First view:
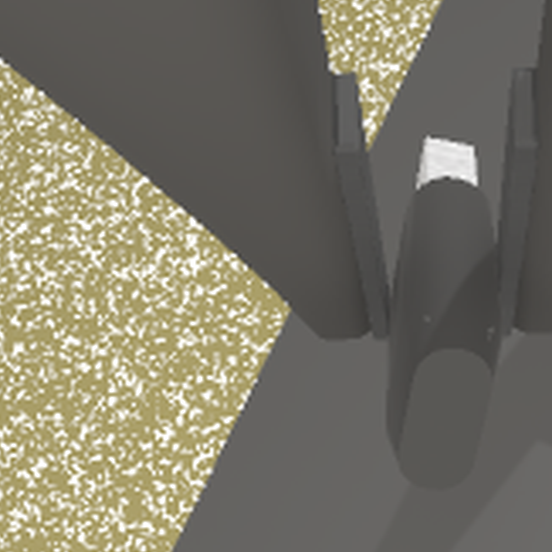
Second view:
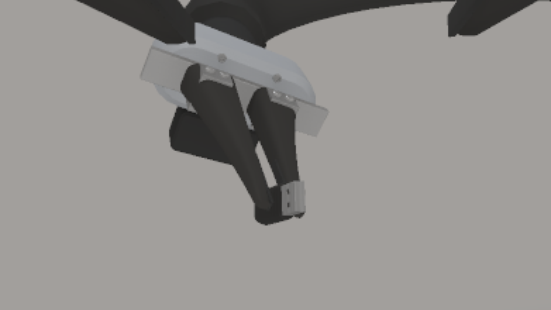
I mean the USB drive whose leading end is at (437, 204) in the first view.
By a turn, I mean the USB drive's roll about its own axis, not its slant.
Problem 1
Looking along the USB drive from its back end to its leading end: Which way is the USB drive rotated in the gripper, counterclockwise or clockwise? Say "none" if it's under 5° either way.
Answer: Clockwise

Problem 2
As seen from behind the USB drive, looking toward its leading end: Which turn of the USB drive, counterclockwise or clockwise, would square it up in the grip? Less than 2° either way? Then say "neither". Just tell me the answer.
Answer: Counterclockwise
